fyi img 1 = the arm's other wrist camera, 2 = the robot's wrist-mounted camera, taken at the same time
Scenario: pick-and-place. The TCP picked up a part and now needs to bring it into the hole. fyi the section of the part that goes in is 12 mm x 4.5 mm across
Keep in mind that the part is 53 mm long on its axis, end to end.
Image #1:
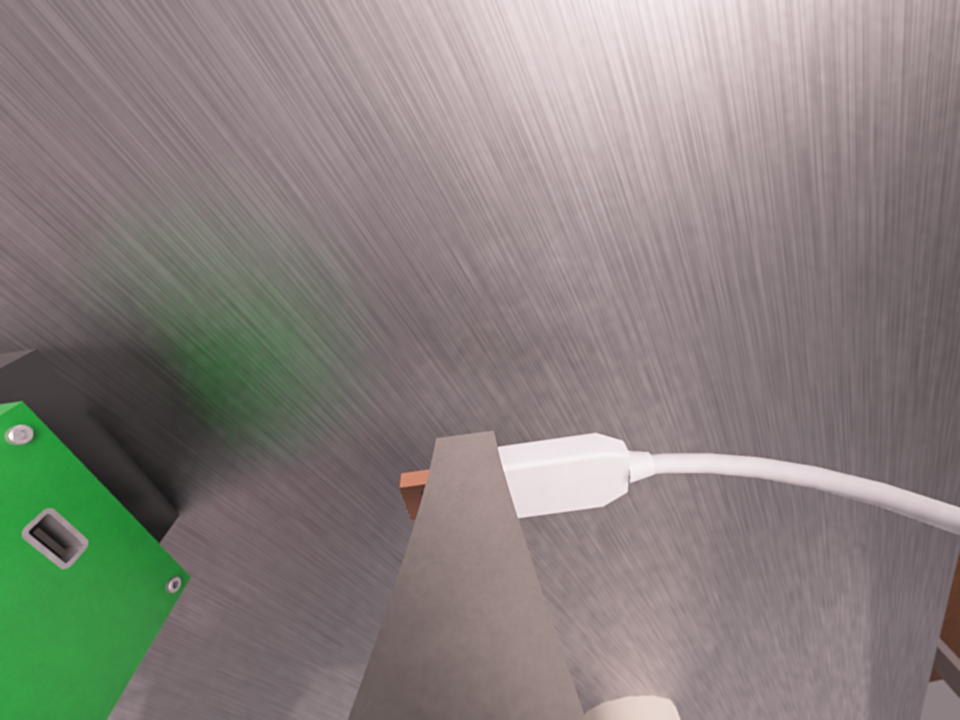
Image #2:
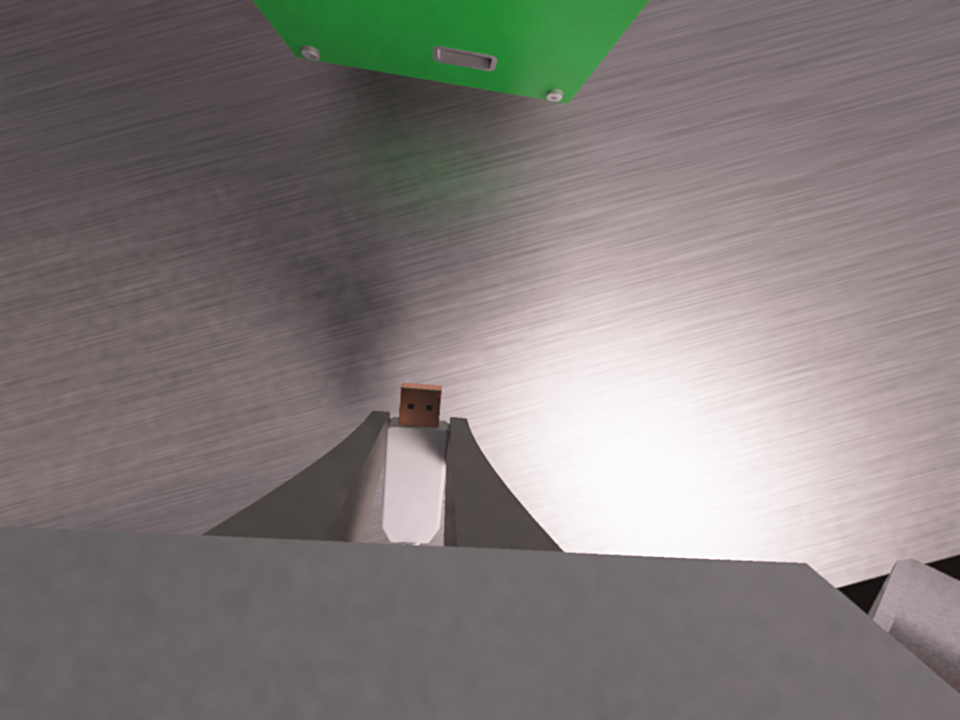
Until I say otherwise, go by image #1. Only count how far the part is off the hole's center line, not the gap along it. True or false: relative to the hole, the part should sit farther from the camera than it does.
False

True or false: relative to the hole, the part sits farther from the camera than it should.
True

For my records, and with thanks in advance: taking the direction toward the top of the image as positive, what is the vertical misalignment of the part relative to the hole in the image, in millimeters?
-1 mm

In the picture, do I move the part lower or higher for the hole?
Move it higher in the picture.
